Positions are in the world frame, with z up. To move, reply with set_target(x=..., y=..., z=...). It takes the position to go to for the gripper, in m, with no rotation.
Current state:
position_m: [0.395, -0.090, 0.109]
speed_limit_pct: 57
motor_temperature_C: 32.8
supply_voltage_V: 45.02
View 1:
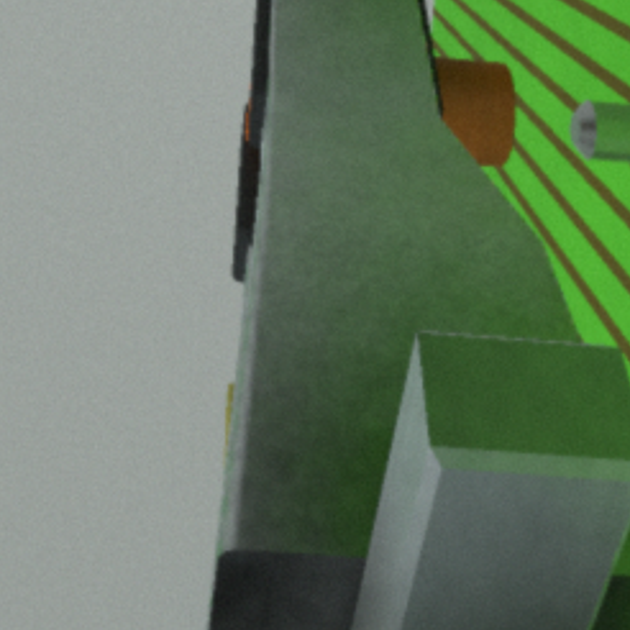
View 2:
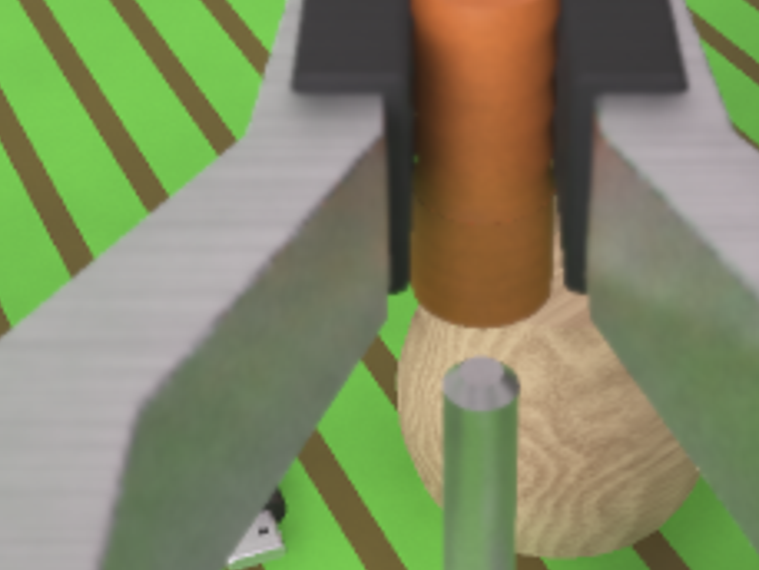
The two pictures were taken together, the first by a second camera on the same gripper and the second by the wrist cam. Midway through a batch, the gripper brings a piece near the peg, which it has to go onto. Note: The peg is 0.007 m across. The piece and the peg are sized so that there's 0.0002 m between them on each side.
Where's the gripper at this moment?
[0.395, -0.090, 0.109]
